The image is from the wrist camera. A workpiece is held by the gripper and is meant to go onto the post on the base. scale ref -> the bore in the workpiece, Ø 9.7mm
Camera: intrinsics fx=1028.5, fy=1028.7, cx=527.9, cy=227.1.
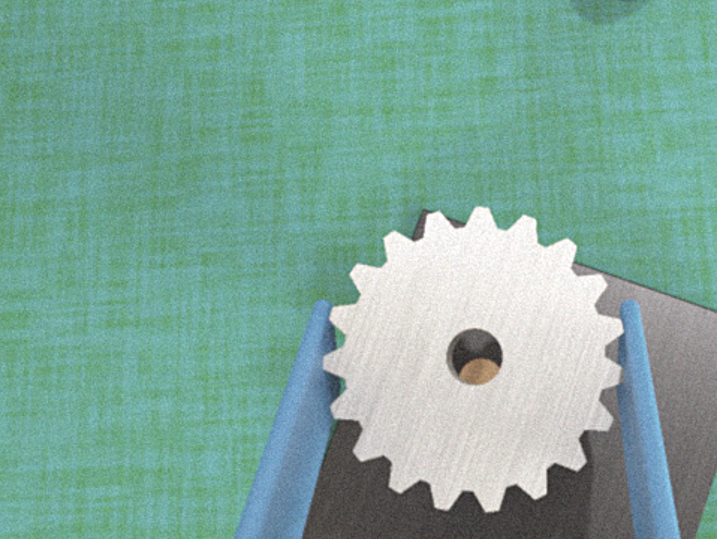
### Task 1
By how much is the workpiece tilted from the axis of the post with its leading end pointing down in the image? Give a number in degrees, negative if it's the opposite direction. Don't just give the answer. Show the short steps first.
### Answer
Leading end at (478, 357)
10 mm back along its center line: (475, 357)
If it were straight, that would be at (472, 351)
The difference has a component of 5.5 px down in the image
At about 5.8 px/mm, that's 5.5 / 5.8 = 0.9 mm
Its rear end leans asin(0.9 / 10) = 5° that way, so its leading end points up in the image
=> -5
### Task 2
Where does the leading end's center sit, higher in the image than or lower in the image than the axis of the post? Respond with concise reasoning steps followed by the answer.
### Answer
Leading end at (478, 357), post at (480, 381)
Gap along the axis ≈ 13.7 mm
Pushed straight on, it lands at (485, 365)
Its miss has a component of 15.8 px up in the image
Scale that way ≈ 5.16 px/mm
Offset = 15.8 / 5.16 = 3.1 mm
=> Higher
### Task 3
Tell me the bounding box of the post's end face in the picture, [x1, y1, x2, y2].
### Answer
[458, 358, 503, 403]
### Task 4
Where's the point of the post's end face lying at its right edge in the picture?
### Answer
(503, 381)
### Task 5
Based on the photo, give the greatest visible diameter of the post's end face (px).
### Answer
45 px
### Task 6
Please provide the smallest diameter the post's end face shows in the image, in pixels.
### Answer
44 px
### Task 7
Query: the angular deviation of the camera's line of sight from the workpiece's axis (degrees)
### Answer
3 degrees
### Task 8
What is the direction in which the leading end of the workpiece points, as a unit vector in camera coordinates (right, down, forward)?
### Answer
[0.00, 0.14, 0.99]
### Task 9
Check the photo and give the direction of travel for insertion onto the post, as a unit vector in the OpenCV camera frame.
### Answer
[0.05, 0.23, 0.97]
